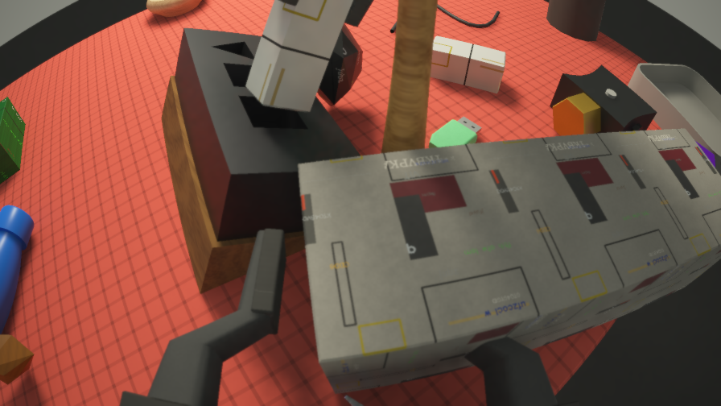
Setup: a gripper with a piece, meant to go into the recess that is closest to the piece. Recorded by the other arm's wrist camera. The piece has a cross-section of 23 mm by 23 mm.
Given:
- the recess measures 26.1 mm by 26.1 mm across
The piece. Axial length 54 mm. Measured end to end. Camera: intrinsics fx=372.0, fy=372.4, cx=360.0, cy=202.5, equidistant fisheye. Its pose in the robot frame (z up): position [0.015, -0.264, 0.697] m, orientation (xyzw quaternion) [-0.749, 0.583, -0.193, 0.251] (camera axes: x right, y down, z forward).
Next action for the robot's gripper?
Tilt the piece's back end 12° toward the viewer, pivoting on its tip. Then slide it straight in.
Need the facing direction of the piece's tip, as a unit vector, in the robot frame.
[-0.49, 0.26, -0.83]
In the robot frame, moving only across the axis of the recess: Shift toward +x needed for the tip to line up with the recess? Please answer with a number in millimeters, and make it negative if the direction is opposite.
-0.6
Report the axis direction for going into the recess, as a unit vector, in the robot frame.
[-0.30, 0.33, -0.90]
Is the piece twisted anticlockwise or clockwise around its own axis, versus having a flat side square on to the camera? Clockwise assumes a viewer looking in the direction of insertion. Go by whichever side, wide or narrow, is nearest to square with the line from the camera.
anticlockwise
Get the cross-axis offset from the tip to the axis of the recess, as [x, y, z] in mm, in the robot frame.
[-0.6, -0.1, 0.1]
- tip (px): [276, 100]
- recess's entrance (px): [272, 111]
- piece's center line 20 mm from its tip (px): [290, 58]
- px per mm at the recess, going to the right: 2.2
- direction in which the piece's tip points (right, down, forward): [-0.37, 0.83, 0.42]
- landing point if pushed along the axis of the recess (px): [272, 111]
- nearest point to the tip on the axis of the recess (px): [276, 100]
